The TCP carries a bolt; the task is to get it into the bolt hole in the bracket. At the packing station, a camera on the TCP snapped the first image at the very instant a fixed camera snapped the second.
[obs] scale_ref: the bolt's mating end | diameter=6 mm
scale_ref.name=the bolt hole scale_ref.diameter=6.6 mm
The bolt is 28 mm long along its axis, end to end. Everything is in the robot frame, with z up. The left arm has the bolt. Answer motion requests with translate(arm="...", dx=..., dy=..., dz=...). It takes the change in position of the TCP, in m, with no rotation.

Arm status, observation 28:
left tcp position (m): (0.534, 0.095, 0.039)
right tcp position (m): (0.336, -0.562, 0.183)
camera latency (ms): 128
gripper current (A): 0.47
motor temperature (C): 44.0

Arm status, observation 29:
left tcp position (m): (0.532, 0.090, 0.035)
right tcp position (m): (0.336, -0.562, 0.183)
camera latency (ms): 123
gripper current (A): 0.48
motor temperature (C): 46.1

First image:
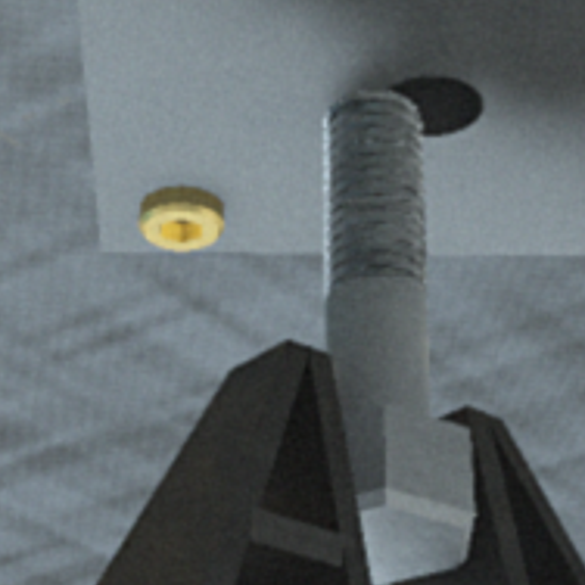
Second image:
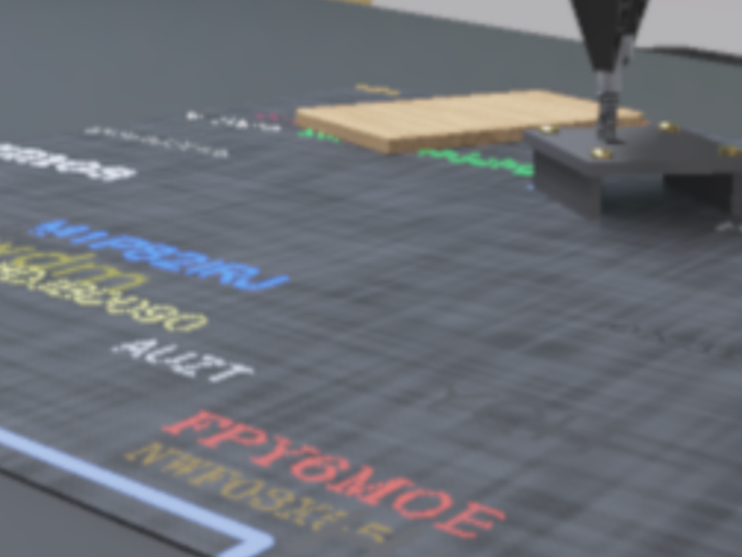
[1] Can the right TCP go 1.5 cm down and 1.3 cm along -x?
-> translate(arm="right", dx=-0.013, dy=0.000, dz=-0.015)

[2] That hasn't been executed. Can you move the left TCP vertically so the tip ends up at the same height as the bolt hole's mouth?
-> translate(arm="left", dx=0.000, dy=0.000, dz=0.000)
